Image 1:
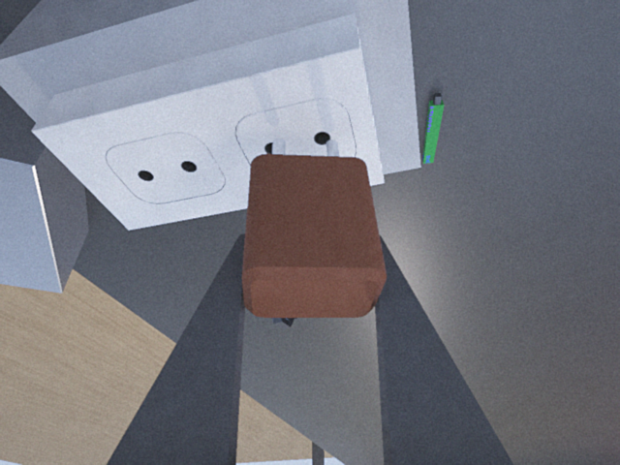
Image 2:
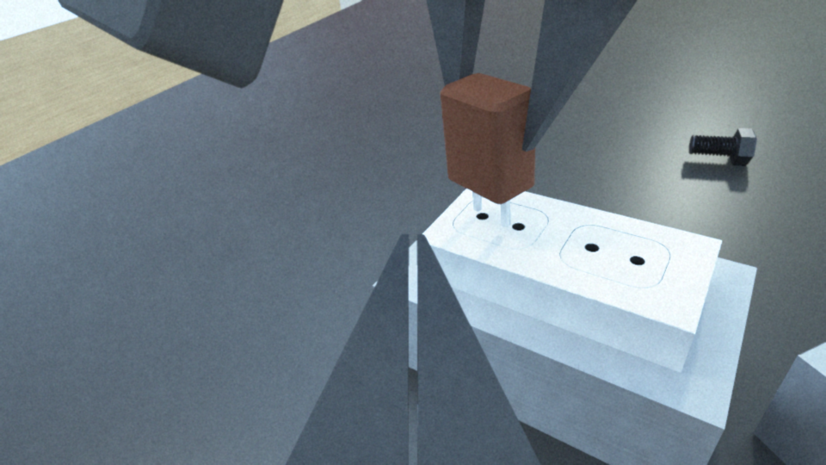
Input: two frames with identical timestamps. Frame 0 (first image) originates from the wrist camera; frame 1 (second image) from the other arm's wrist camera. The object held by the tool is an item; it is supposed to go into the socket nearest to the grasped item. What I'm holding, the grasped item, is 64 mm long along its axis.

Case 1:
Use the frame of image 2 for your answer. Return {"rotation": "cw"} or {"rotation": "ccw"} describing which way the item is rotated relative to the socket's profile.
{"rotation": "cw"}
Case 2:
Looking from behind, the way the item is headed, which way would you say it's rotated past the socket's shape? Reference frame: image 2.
Clockwise.
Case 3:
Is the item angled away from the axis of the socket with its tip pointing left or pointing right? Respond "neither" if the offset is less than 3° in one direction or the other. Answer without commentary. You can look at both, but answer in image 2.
neither
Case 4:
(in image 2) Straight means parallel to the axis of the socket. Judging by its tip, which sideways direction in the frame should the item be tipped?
Left
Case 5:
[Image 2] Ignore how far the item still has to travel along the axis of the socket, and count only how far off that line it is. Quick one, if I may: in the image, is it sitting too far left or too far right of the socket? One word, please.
left
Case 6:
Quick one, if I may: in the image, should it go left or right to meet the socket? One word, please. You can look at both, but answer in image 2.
right
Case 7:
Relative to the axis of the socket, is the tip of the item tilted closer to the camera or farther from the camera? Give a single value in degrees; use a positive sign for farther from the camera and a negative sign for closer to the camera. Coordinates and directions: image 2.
-1
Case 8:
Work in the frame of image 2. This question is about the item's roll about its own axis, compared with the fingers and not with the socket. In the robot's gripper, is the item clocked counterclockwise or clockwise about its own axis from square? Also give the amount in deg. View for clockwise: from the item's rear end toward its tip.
clockwise, 4°
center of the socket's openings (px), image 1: (297, 143)
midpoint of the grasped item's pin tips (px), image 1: (305, 142)
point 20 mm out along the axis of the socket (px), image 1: (296, 182)
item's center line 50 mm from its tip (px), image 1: (311, 257)
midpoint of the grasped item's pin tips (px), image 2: (491, 216)
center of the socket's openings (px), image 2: (500, 221)
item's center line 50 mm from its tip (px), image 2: (487, 119)
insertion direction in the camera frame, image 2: [0.10, 0.79, 0.61]
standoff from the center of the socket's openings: 3 mm
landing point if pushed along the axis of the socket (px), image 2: (491, 221)
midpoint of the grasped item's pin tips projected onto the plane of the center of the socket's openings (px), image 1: (305, 137)
